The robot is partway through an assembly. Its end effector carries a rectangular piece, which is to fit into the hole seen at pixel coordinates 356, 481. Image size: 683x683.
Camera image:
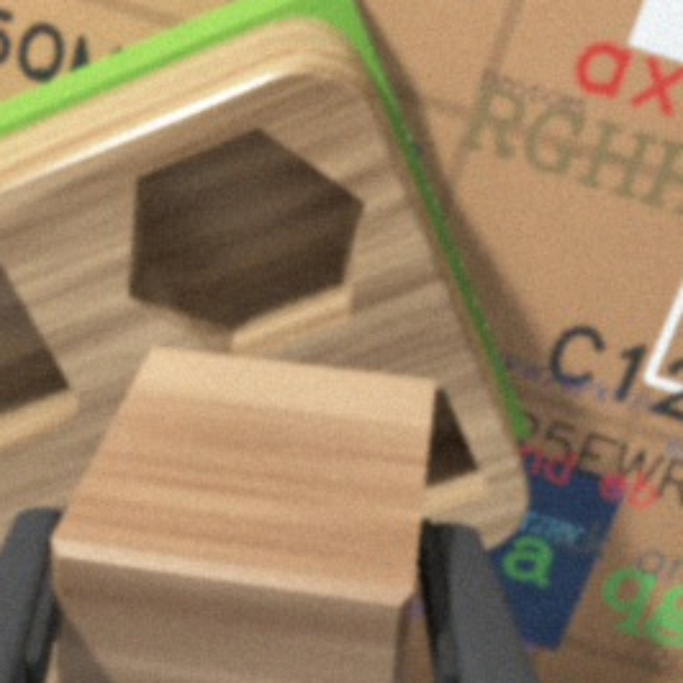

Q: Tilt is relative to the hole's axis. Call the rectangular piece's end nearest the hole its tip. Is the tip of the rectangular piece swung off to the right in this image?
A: Yes.
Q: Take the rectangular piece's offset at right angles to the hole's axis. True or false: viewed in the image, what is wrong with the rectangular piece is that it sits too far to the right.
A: False
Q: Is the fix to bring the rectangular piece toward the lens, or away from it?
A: Away from the lens, 28.7 mm.
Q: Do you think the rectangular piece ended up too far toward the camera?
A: Yes
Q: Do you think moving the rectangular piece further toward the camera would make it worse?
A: Yes
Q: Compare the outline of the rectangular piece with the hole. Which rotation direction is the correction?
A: Counterclockwise
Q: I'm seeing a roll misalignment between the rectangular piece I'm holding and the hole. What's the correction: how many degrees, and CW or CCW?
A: 26° CCW
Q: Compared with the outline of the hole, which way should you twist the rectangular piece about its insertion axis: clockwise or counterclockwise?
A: Twist it counterclockwise.
